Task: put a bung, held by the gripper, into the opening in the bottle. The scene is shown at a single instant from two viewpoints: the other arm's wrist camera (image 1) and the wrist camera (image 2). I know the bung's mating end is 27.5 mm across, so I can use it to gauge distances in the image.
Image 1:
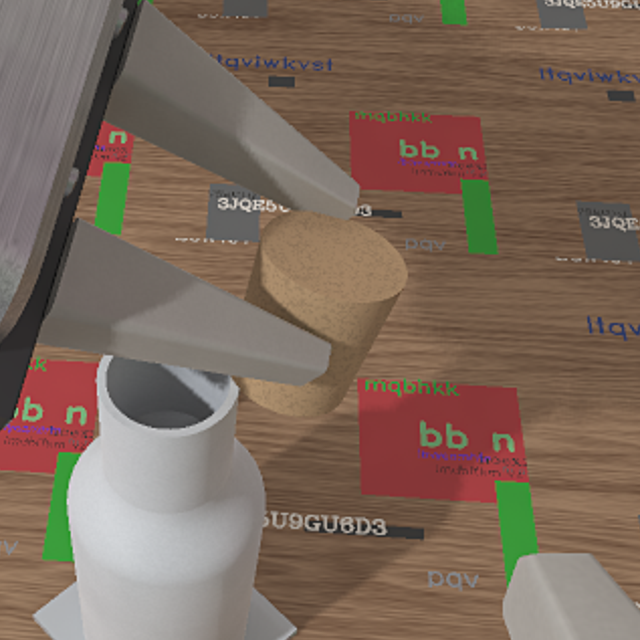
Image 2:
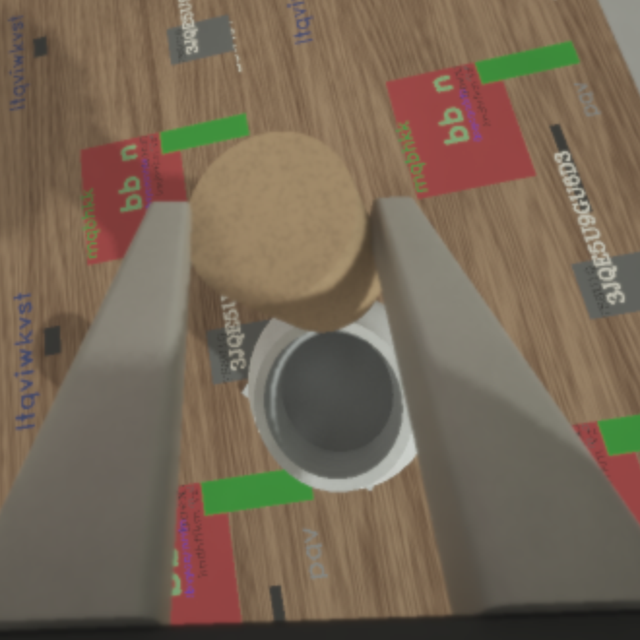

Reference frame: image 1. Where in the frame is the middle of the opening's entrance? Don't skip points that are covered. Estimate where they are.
(168, 378)
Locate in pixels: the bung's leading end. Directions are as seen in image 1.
(286, 374)
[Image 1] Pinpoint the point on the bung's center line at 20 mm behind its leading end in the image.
(316, 300)
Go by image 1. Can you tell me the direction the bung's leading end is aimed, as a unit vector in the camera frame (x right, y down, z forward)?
[-0.19, 0.68, 0.71]
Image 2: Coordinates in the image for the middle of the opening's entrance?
(332, 401)
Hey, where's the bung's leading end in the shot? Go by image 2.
(321, 266)
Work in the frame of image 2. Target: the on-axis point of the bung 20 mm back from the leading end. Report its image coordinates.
(289, 234)
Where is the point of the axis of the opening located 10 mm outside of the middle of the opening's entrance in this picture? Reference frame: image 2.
(330, 406)
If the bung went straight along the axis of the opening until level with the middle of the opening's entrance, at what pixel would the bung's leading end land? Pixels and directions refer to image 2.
(323, 271)
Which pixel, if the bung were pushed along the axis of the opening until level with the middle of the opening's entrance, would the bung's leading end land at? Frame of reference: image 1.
(282, 398)
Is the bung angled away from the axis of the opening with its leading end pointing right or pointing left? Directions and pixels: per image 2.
right
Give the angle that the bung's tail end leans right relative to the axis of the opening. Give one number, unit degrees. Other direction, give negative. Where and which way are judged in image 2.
-13
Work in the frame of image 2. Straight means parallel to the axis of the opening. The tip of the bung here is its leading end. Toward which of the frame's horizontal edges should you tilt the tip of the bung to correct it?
Toward the top edge
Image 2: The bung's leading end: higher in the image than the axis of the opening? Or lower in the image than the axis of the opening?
higher
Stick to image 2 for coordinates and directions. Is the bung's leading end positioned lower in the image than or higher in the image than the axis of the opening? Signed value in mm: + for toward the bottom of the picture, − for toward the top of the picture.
-25.8
